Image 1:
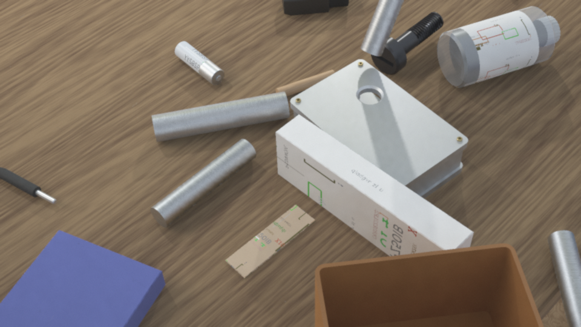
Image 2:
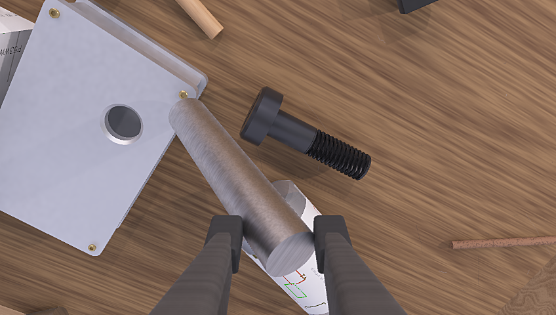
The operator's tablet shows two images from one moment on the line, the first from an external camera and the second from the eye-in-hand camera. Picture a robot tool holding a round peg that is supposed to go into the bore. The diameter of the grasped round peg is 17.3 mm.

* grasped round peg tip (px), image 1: (370, 51)
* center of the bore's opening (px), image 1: (369, 94)
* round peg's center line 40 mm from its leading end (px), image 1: (390, 2)
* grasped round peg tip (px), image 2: (187, 115)
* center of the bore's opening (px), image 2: (121, 124)
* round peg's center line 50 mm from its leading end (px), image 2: (236, 180)
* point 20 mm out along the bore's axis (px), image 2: (103, 139)
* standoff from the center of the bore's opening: 11.2 mm
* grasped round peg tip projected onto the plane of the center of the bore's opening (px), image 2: (193, 108)
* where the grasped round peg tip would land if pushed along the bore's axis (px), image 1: (370, 62)

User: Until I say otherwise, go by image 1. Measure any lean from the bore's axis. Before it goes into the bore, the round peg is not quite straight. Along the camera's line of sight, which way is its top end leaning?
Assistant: Away from the camera

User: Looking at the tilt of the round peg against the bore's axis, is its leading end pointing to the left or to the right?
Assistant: left

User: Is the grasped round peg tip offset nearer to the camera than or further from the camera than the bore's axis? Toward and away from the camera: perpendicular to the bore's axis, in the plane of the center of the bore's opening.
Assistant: further

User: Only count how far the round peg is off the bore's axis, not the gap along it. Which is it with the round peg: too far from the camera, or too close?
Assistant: Too far from the camera, 35.8 mm.

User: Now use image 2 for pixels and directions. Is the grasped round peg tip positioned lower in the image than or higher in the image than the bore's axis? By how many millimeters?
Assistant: higher, 7.8 mm

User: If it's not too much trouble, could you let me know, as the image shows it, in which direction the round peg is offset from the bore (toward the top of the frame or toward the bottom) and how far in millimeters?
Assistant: Toward the top of the frame, 7.8 mm
